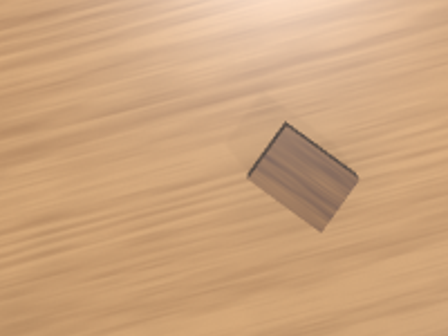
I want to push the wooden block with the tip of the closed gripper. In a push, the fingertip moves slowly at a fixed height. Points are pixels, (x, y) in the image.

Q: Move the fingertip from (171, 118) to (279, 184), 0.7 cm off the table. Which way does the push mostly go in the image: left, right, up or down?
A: right

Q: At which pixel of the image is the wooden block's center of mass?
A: (302, 176)

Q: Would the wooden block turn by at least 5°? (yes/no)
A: yes
